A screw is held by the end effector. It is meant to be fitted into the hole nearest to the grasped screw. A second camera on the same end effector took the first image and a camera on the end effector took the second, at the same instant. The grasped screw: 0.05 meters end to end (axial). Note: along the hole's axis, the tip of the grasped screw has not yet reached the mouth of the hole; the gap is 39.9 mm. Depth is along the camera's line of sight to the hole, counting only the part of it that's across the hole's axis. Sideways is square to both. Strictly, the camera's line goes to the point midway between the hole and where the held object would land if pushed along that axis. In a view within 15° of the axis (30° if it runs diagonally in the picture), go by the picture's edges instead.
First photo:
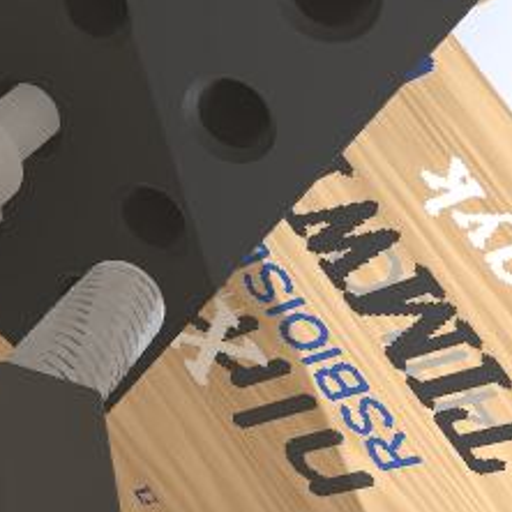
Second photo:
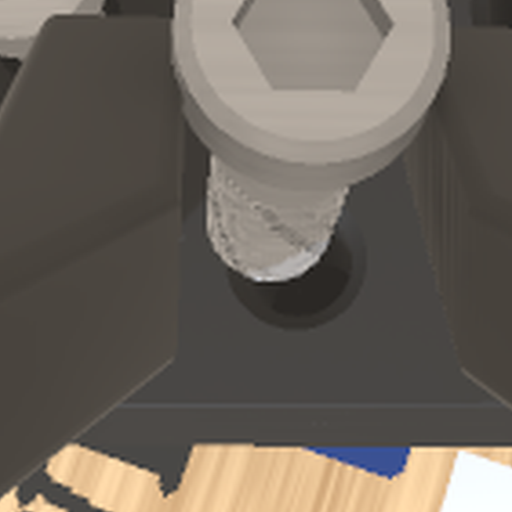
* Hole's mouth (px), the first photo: (228, 118)
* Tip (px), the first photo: (124, 299)
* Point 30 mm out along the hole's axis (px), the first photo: (125, 229)
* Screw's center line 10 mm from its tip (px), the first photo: (85, 344)
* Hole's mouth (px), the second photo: (295, 258)
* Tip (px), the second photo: (269, 220)
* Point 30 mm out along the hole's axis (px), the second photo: (263, 185)
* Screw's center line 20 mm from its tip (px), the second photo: (283, 157)
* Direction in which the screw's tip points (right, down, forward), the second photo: [0.00, 0.40, 0.91]
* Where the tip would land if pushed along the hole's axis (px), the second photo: (311, 311)
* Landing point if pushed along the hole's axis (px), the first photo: (264, 136)
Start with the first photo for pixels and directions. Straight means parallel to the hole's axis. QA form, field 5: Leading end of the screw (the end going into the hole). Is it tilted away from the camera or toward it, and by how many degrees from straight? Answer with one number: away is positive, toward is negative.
9°
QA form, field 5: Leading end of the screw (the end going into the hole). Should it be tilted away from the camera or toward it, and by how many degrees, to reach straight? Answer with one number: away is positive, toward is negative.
-9°
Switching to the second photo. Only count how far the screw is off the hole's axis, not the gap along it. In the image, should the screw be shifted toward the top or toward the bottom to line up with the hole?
Toward the top
